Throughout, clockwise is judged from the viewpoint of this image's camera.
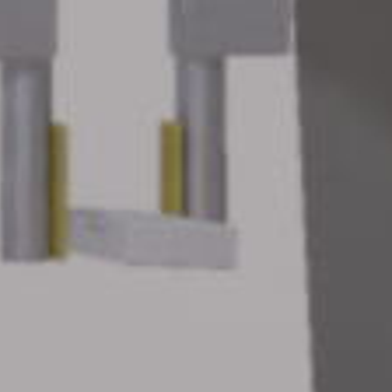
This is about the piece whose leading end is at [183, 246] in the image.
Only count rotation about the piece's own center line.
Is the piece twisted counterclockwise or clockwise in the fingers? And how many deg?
Clockwise, 4°
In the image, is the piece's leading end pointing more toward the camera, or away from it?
Toward
